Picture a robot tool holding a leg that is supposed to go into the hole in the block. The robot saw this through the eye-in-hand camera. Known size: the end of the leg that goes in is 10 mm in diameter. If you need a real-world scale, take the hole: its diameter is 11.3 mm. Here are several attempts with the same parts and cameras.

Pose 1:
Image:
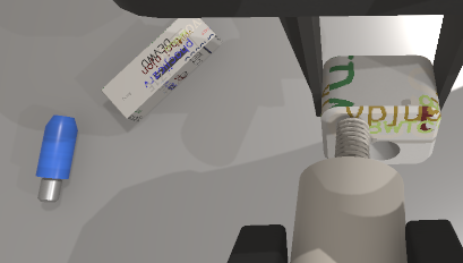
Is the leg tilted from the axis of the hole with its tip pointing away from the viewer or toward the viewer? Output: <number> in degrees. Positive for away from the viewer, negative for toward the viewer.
0
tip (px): x=353, y=126
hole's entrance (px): x=382, y=150

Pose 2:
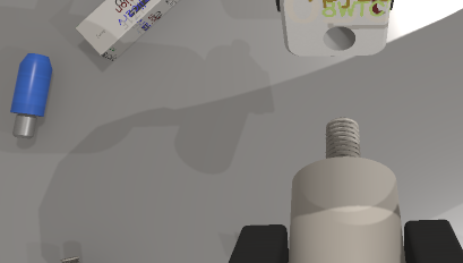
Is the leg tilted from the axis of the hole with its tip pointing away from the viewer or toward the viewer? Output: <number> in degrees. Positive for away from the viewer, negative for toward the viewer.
0
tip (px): x=342, y=126
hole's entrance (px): x=339, y=38

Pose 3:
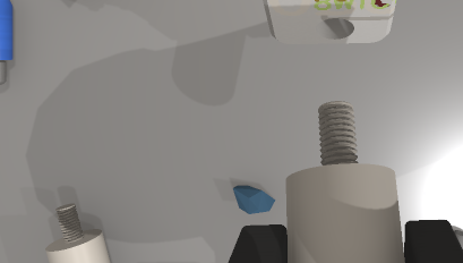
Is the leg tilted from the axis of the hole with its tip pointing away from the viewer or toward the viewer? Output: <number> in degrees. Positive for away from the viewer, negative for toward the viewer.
-1
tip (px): x=335, y=107
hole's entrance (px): x=335, y=29

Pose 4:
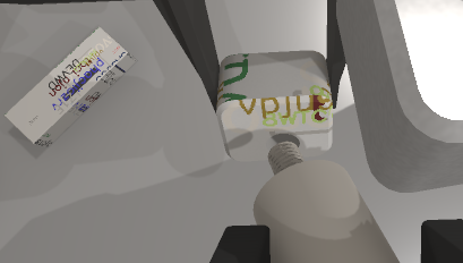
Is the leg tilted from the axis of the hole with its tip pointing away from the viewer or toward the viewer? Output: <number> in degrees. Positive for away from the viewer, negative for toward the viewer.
10
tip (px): x=282, y=153
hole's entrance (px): x=282, y=144

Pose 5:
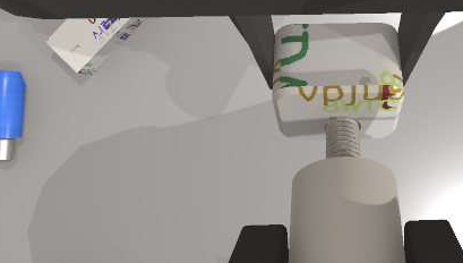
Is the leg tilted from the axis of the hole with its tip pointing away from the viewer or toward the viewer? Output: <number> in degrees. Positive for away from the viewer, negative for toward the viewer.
10
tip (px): x=342, y=126
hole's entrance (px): x=342, y=127
